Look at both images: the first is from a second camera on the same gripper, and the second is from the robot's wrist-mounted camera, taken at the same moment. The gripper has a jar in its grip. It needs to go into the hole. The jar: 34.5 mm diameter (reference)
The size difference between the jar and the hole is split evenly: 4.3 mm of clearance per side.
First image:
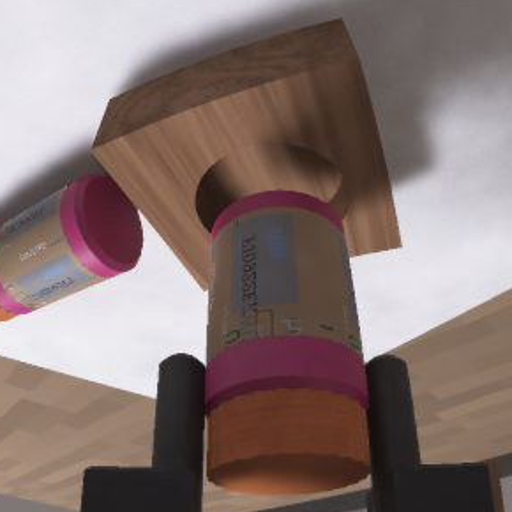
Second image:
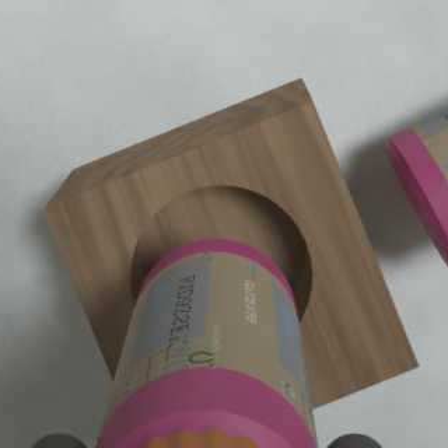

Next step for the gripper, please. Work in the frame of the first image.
It's lined up and straight, so push it straight in.
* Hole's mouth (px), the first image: (272, 204)
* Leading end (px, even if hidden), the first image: (277, 233)
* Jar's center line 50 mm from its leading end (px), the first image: (286, 411)
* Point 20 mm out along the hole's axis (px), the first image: (275, 257)
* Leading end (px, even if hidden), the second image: (216, 313)
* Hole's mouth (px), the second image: (221, 276)
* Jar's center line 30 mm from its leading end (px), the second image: (209, 421)
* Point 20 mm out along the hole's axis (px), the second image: (219, 329)
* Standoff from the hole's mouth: 12.6 mm
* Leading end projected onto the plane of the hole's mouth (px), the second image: (217, 281)
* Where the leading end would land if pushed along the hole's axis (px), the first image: (275, 201)
